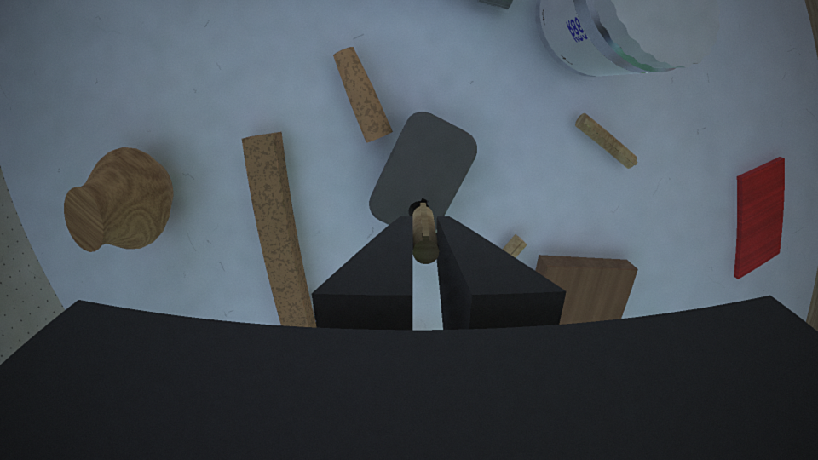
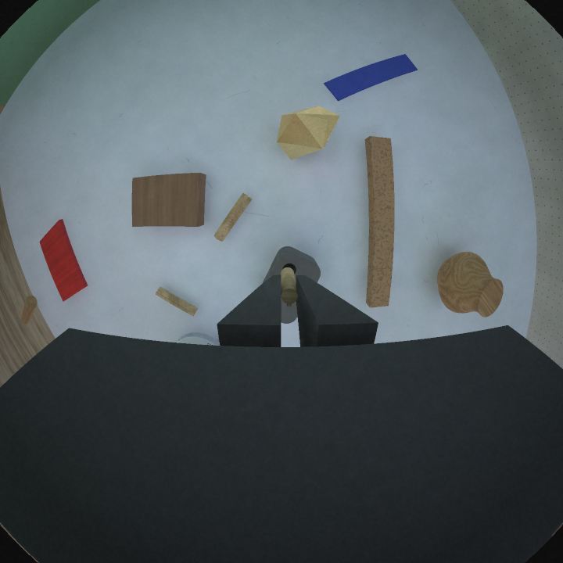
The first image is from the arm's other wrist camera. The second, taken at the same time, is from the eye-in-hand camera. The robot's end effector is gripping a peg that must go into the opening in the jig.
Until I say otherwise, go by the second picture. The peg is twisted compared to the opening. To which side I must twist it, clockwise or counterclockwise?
Clockwise
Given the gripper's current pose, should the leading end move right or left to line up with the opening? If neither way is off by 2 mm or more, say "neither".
neither
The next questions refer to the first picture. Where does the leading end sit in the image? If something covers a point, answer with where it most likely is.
(422, 215)
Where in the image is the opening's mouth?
(419, 211)
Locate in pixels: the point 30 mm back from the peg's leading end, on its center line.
(425, 241)
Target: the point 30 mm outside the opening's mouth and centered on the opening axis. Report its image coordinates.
(420, 235)
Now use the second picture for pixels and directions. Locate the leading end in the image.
(287, 273)
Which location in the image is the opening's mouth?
(289, 270)
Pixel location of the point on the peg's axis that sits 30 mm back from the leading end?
(288, 289)
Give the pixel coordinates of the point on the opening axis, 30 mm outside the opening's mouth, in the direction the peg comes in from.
(291, 284)
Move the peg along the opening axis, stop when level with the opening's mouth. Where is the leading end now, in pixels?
(287, 270)
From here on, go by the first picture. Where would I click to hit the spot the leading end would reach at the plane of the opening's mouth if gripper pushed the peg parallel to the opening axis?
(422, 210)
